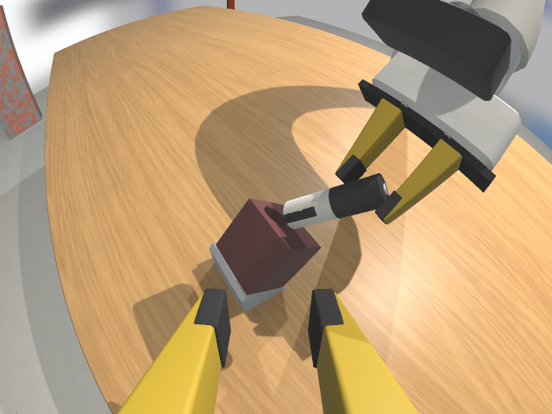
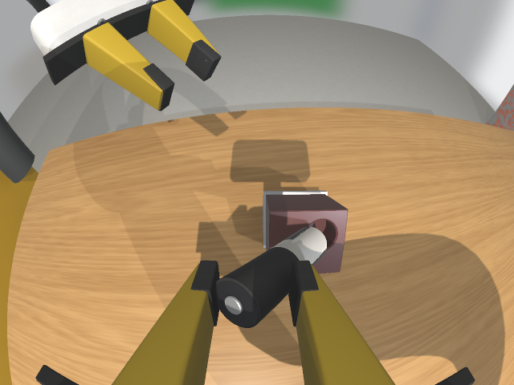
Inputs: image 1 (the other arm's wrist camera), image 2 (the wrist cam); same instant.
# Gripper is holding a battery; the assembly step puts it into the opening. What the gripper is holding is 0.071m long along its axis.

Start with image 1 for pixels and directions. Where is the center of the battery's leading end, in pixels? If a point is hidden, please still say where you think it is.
[291, 214]

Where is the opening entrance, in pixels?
[276, 215]

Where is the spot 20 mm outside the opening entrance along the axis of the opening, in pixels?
[292, 195]

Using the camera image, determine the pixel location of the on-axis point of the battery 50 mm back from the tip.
[355, 197]

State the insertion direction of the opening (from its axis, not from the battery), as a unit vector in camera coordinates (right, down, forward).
[-0.58, 0.74, 0.35]

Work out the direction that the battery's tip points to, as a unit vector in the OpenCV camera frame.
[-0.77, 0.23, 0.60]

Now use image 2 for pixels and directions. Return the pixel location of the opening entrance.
[321, 235]

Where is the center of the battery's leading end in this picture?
[310, 243]

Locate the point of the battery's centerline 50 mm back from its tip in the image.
[265, 280]

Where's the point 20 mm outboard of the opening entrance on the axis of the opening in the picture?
[330, 248]

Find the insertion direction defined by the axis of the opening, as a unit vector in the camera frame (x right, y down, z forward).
[0.00, -0.18, 0.98]

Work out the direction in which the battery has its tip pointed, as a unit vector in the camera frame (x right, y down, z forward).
[0.57, -0.12, 0.82]

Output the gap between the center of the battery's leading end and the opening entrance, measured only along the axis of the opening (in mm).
9.4 mm

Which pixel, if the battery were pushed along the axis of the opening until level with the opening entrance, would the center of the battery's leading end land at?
[307, 237]

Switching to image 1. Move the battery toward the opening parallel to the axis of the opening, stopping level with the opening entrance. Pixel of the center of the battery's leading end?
[283, 224]

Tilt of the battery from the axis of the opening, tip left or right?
left

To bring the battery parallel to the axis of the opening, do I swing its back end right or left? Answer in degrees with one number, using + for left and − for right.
28.5

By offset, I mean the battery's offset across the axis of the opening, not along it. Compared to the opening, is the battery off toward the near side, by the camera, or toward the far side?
Toward the near side, 3.8 mm.

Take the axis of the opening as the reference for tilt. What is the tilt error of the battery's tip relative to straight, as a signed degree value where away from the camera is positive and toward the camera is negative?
+20.5°

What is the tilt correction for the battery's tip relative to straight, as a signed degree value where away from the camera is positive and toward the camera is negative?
-20.5°

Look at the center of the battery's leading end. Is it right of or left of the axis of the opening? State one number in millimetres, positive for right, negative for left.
8.4

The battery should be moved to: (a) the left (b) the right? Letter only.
a

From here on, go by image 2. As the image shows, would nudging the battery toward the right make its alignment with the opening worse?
No

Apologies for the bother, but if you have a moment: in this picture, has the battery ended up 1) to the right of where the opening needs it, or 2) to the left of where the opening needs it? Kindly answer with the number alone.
2
